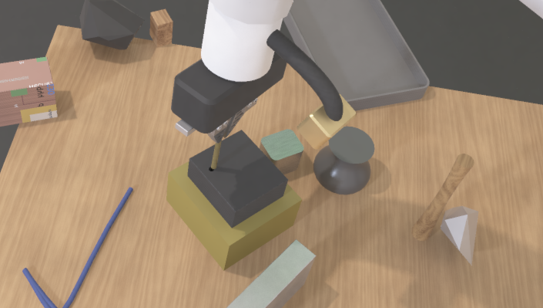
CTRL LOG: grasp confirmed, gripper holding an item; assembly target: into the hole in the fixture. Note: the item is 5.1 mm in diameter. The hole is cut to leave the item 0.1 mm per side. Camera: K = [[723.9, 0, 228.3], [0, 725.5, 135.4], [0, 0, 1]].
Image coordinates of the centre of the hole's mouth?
[211, 169]
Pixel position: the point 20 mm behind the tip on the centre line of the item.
[216, 153]
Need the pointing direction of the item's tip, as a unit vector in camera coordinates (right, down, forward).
[-0.13, 0.63, 0.77]
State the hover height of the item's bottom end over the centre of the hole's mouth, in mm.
2.1
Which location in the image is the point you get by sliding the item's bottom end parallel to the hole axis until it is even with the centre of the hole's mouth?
[213, 168]
